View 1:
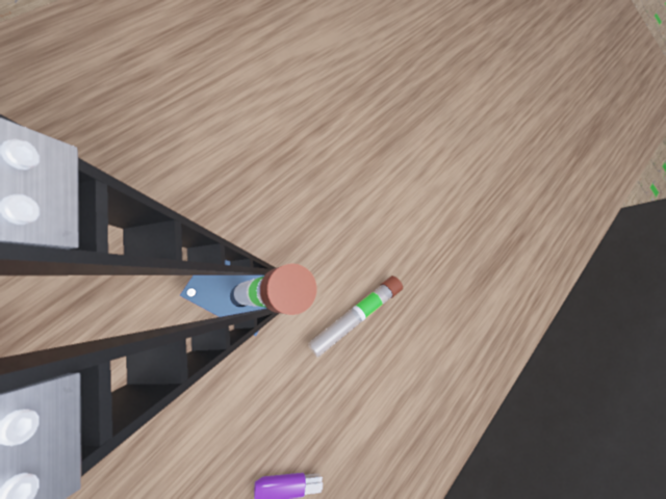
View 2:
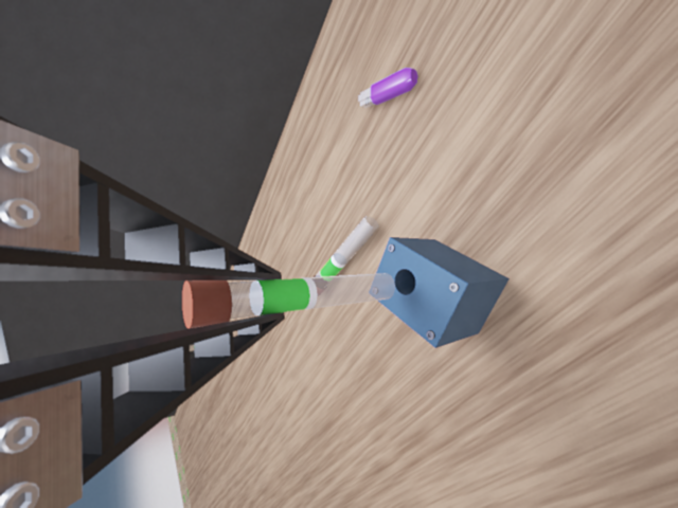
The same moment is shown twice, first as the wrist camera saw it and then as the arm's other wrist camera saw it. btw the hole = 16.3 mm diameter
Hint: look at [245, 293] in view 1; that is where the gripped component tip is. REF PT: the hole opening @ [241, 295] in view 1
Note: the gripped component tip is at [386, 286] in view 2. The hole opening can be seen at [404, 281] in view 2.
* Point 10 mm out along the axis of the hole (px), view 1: [242, 295]
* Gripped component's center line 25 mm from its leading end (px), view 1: [252, 292]
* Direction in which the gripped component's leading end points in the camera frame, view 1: [-0.40, 0.13, 0.91]
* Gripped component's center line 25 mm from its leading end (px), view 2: [353, 289]
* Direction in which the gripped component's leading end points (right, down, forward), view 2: [0.81, -0.01, 0.59]
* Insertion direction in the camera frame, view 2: [0.77, -0.01, 0.64]
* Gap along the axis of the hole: 15.2 mm
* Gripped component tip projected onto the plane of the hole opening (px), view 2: [402, 284]
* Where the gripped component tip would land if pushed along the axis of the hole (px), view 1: [243, 293]
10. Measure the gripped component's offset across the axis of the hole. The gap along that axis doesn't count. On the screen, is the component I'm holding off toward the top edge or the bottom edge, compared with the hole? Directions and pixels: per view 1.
top
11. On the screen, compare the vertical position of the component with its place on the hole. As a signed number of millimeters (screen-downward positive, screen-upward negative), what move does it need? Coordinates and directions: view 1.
+1.6 mm
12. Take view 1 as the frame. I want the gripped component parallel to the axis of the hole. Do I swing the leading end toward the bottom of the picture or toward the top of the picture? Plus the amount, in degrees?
0°
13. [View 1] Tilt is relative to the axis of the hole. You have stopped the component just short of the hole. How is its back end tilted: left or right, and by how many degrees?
Right, 4°
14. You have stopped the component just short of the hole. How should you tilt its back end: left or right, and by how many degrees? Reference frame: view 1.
Left, 4°
